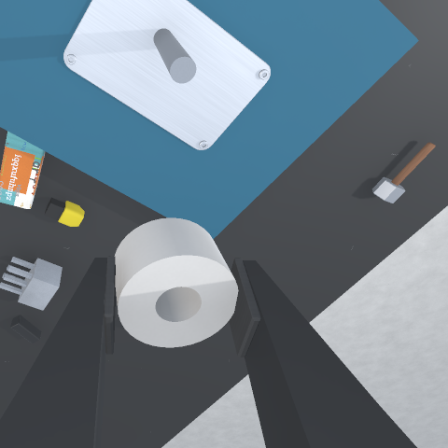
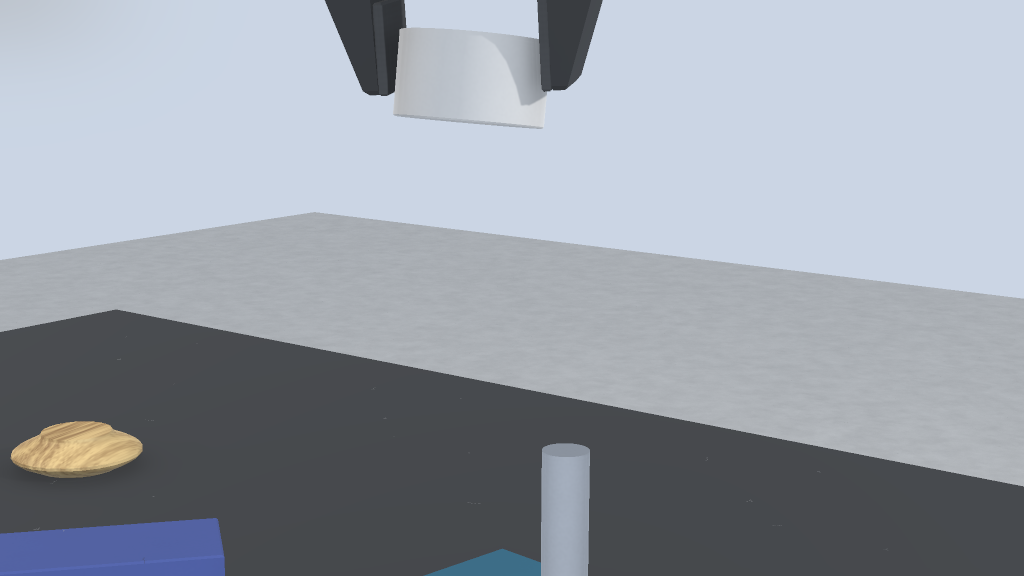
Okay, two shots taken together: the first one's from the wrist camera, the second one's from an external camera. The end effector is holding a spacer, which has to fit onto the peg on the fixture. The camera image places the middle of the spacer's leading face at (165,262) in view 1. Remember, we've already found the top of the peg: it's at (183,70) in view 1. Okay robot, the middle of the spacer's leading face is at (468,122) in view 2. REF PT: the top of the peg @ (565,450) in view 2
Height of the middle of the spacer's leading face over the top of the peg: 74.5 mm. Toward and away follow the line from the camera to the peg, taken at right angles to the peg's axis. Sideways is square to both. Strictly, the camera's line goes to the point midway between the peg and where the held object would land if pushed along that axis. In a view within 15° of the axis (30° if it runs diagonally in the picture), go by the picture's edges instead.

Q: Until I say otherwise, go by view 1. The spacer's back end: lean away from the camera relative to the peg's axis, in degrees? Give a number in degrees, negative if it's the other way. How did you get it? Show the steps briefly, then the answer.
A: Leading end at (165,262)
10 mm back along its center line: (172,286)
If it were straight, that would be at (170,289)
The difference has a component of 2.2 px toward the camera
At about 2.74 px/mm, that's 2.2 / 2.74 = 0.8 mm
Its back end leans asin(0.8 / 10) = 5° that way, so its leading end points away from the camera
Final answer: -5
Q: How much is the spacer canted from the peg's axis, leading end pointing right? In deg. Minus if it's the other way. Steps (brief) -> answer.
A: Leading end at (165,262)
10 mm back along its center line: (172,286)
If it were straight, that would be at (170,289)
The difference has a component of 3.8 px right
At about 3.88 px/mm, that's 3.8 / 3.88 = 1.0 mm
Its back end leans asin(1.0 / 10) = 6° that way, so its leading end points left
Final answer: -6
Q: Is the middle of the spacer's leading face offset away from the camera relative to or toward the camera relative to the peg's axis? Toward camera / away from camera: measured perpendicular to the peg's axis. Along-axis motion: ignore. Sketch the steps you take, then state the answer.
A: View 1: leading end at (165,262), peg at (183,70)
View 2: leading end at (468,122), peg at (565,450)
Let g be the gap along the axis, d the offset away from view 1's camera, and s the offset to the right in view 1
s ≈ -25.3 mm
In view 1 it looks 40.1 mm out along the axis: 0.31 g + 0.92 d + 0.25 s = 40.1
In view 2 it looks 62.6 mm out along the axis: 0.96 g - 0.28 d + 0.06 s = 62.6
Solving: g = 74.2 mm, d = 25.5 mm
Final answer: Away
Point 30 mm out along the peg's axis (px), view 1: (198,94)
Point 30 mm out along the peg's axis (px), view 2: (567,317)
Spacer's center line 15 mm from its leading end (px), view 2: (475,44)
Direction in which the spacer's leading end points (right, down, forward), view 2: [-0.09, 0.99, 0.09]
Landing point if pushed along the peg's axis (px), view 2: (468,492)
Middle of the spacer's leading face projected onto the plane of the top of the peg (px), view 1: (144,145)
